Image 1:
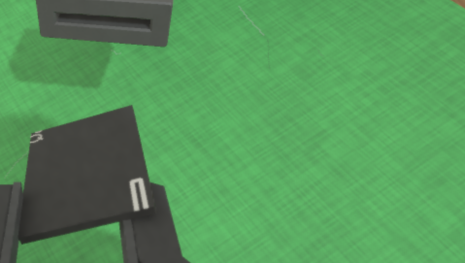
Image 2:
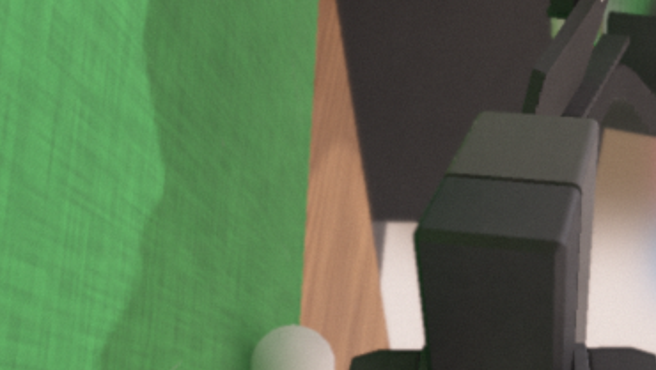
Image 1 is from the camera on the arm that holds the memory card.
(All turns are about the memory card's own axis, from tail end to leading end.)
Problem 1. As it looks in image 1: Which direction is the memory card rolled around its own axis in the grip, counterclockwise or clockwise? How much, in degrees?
Counterclockwise, 17 deg
